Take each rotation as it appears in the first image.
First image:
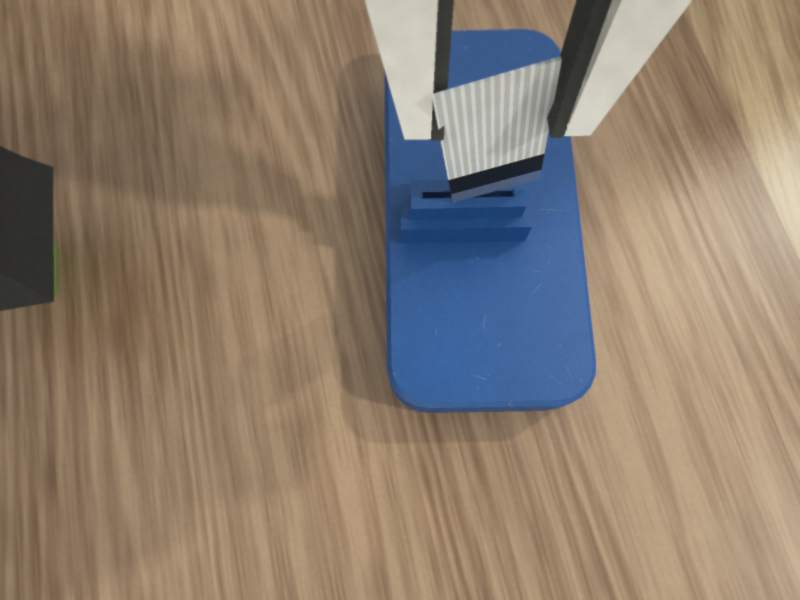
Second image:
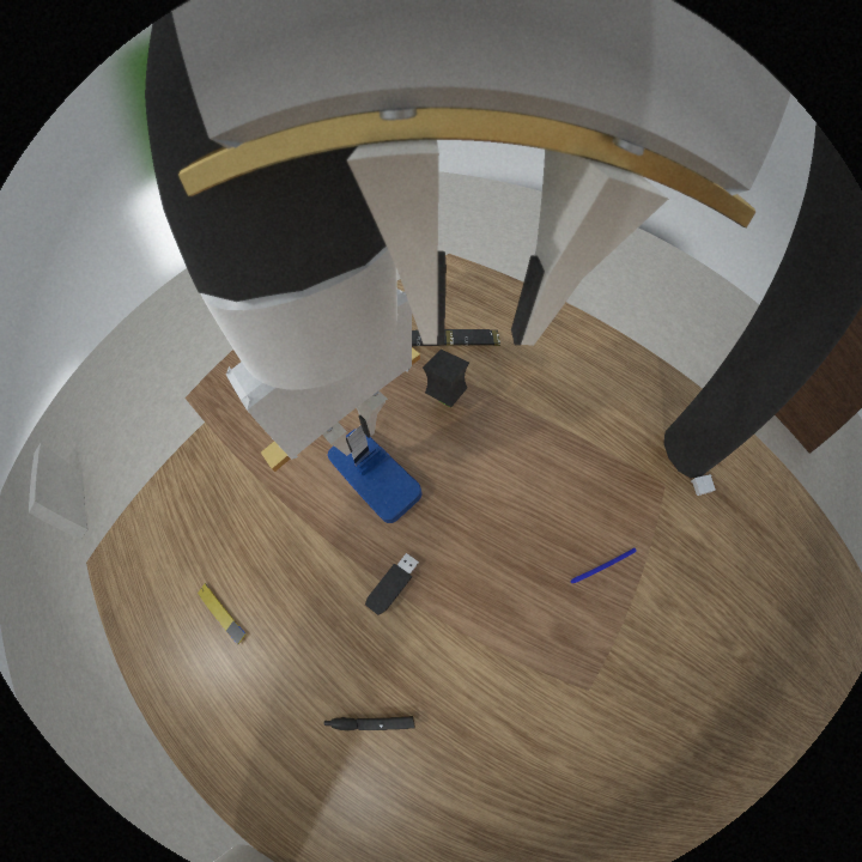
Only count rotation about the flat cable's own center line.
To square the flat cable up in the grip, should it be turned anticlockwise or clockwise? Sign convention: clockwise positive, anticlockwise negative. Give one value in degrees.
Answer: 12

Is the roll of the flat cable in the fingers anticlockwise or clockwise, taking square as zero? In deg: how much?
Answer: Anticlockwise, 12°

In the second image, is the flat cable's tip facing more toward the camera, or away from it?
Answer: Away
